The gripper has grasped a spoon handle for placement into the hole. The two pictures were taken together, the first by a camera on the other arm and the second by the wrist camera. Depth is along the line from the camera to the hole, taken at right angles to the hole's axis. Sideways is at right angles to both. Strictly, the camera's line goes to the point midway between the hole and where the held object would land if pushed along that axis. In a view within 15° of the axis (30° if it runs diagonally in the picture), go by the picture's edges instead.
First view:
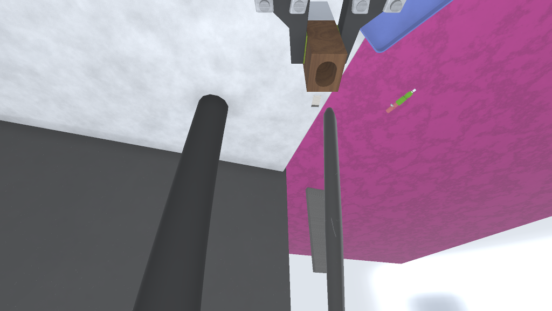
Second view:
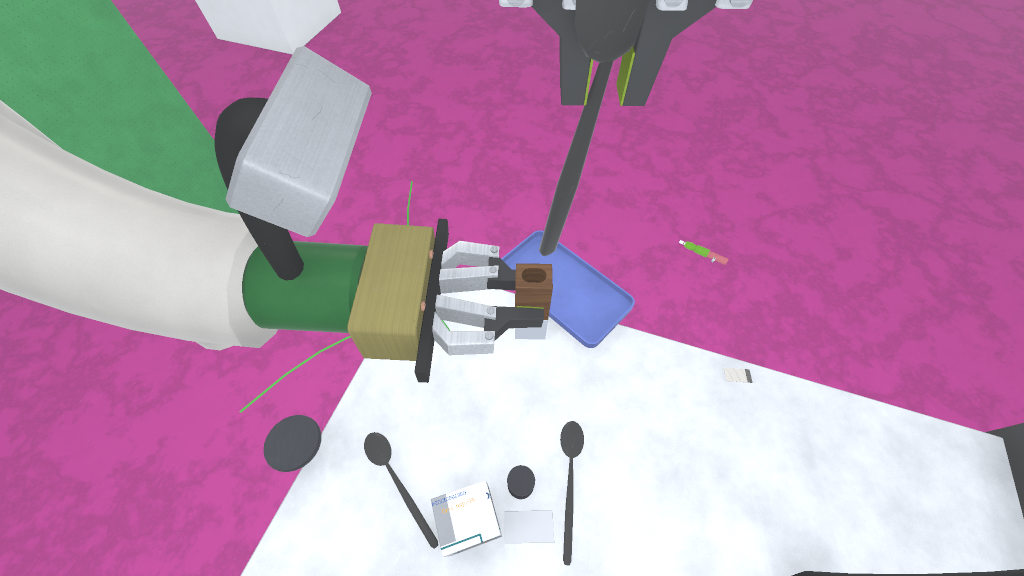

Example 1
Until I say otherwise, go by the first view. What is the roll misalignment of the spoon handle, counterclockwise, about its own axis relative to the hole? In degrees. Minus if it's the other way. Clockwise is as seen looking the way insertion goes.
+23

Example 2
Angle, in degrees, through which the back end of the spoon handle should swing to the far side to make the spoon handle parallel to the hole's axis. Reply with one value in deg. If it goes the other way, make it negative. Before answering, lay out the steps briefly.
If it were straight, the spoon handle would be seen about 43° from end-on
It's seen about 46° from end-on
Its back end leans 46 - 43 = 3° to the far side, so its leading end points to the near side
Final answer: -3

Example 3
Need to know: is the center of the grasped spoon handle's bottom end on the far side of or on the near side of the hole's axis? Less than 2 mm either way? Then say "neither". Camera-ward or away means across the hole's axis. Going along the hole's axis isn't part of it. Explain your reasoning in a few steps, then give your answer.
The first view: leading end at (329, 111), hole at (325, 74)
The second view: leading end at (546, 253), hole at (534, 275)
Let g be the gap along the axis, d the offset away from the first view's camera, and s the offset to the right in the first view
s ≈ -1.9 mm
In the first view it looks 15.3 mm out along the axis: 0.56 g + 0.83 d + 0.01 s = 15.3
In the second view it looks 5.2 mm across the axis (right is positive): 0.91 d - 0.41 s = 5.2
Solving: g = 20.2 mm, d = 4.9 mm
Final answer: Far side

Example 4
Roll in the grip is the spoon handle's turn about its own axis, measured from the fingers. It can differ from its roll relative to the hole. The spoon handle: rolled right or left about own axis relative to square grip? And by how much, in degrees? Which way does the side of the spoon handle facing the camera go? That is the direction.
Left, 23°

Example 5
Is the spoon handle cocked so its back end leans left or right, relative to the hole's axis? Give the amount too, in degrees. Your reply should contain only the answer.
Left, 7°

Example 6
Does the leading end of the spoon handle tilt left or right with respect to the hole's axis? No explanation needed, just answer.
Right

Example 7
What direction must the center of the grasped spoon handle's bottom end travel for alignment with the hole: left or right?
Right

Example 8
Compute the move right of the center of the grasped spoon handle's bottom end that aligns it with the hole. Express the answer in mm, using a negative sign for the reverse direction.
+1.9
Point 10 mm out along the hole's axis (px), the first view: (328, 87)
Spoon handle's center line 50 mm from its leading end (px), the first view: (333, 227)
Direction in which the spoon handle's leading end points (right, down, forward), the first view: [0.10, -0.84, 0.54]
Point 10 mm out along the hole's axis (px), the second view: (534, 264)
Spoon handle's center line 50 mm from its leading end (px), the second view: (566, 187)
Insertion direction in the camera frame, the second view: [0.00, 0.53, 0.85]
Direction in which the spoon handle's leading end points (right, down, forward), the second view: [-0.09, 0.43, 0.90]
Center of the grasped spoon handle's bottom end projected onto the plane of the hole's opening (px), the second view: (543, 275)
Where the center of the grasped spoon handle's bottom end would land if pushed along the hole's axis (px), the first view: (323, 84)
